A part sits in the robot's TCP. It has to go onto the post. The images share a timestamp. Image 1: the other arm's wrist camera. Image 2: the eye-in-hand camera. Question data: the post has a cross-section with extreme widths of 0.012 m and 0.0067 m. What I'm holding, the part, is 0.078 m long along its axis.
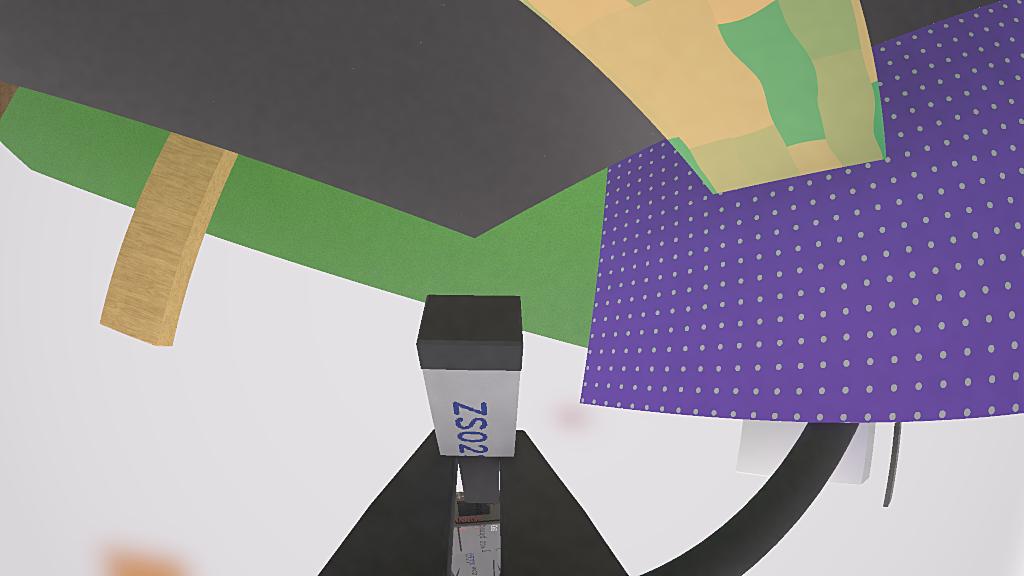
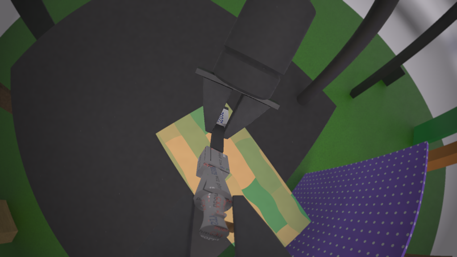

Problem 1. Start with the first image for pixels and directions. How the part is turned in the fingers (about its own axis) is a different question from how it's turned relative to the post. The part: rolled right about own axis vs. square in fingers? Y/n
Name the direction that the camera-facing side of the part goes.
yes

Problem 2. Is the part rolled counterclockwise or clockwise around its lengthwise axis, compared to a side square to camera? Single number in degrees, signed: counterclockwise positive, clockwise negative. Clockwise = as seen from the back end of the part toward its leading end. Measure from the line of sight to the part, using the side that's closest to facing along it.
-3

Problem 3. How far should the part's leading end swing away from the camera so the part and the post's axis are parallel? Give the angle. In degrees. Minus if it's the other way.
-11

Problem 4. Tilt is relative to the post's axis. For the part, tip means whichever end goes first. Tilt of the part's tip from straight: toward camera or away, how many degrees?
Away, 11°

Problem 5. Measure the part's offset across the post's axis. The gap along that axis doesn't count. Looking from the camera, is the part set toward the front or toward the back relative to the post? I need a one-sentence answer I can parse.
It is set toward the front.

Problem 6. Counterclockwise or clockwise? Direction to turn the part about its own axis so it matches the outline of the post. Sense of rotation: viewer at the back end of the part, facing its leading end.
counterclockwise
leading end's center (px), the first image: (474, 507)
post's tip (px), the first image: (482, 494)
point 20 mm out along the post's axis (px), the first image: (483, 512)
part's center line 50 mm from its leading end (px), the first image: (477, 560)
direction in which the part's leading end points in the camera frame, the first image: [0.04, -0.90, -0.44]
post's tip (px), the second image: (216, 151)
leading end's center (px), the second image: (212, 157)
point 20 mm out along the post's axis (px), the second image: (215, 167)
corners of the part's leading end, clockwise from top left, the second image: (206, 145), (228, 155), (218, 169), (197, 159)
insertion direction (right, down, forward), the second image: [-0.01, -0.56, 0.83]
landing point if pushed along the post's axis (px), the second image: (213, 149)
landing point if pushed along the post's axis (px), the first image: (472, 497)
